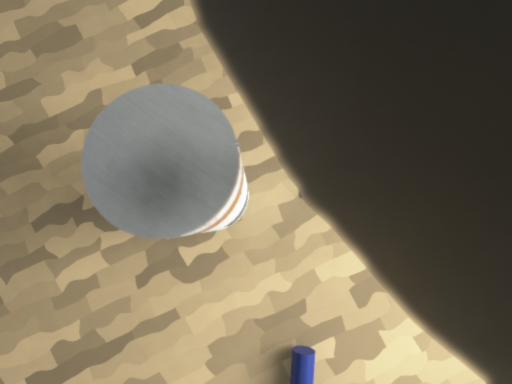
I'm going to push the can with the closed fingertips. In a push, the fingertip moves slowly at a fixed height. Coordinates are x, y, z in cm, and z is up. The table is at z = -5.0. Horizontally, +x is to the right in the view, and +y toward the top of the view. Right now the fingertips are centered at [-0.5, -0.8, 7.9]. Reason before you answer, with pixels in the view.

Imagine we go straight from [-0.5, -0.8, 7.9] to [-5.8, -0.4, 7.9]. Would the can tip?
Center of mass: [197, 184]
Path: [324, 173] to [173, 160]
The push is 12.9 cm up, and the edge of the base is 2.6 cm past the center of mass.
Tipping takes table friction over about 0.2, and most tables have more.
Answer: Yes.
